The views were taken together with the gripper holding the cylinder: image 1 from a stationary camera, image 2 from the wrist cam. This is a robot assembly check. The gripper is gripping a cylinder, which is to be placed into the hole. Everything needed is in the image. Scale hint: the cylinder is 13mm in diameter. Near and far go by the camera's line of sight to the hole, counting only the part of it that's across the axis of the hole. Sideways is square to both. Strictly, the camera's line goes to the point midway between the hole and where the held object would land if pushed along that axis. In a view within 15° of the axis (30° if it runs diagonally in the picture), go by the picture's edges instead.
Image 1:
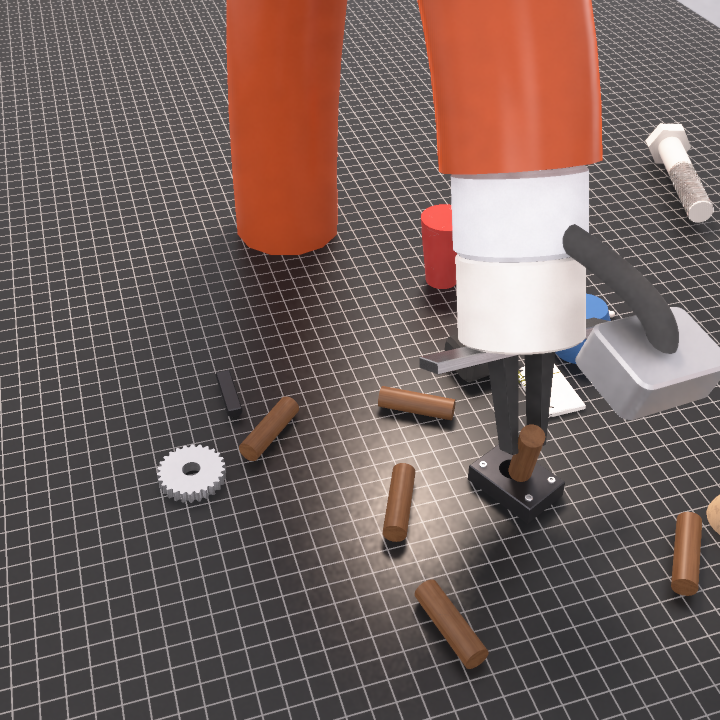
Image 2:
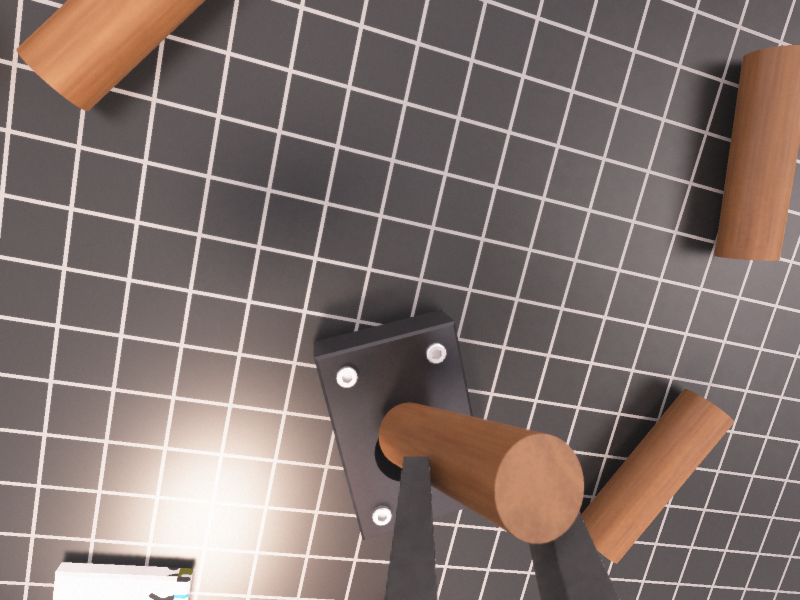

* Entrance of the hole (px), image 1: [512, 469]
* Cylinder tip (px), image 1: [520, 470]
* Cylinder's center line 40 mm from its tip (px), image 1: [530, 440]
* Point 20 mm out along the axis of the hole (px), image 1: [516, 444]
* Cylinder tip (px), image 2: [408, 434]
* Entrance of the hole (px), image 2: [408, 450]
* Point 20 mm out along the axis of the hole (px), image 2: [430, 505]
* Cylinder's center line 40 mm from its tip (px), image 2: [515, 477]
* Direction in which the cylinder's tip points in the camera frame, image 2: [-0.34, 0.11, 0.93]
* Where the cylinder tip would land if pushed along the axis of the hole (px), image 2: [405, 427]
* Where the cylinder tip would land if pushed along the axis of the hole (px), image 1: [519, 474]
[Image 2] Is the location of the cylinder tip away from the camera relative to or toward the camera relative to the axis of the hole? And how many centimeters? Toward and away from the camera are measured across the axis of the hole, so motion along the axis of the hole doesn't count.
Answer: Toward, 0.5 cm
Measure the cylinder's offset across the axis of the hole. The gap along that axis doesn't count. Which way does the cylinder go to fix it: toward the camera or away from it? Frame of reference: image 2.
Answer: Away from the camera, 5 mm.
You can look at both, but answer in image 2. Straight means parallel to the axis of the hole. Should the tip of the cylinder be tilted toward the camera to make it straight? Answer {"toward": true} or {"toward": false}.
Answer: {"toward": true}
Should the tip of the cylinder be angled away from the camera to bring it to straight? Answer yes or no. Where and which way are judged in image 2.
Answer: no
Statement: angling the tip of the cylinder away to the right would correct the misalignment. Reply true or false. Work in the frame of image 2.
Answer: true
